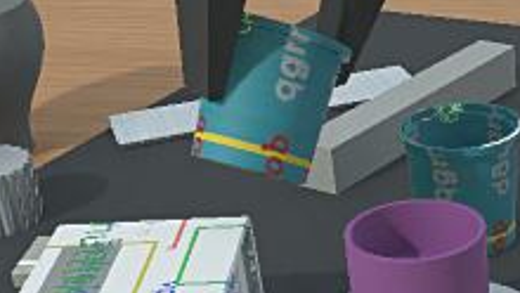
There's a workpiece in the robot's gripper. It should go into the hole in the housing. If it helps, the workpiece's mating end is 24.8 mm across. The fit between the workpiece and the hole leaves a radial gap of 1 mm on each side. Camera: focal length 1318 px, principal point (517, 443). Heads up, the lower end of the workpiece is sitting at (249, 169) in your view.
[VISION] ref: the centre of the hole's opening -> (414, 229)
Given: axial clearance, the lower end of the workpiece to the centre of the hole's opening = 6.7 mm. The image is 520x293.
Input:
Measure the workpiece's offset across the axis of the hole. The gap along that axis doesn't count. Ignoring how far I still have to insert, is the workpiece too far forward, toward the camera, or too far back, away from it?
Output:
It's too far back.
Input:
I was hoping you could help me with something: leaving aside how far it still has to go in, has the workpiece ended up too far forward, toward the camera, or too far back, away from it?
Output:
back
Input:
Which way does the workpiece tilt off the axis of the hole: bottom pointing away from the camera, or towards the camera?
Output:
towards
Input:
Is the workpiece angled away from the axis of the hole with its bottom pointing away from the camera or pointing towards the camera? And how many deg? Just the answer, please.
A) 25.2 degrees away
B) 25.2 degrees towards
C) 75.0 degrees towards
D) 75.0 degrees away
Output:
B
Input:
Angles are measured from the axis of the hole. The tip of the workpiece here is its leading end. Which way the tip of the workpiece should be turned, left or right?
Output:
It should be turned to the right.
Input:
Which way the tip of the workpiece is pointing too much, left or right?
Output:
It points too much to the left.
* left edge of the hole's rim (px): (350, 236)
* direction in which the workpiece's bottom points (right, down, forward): [-0.25, 0.96, 0.12]
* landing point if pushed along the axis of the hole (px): (253, 198)
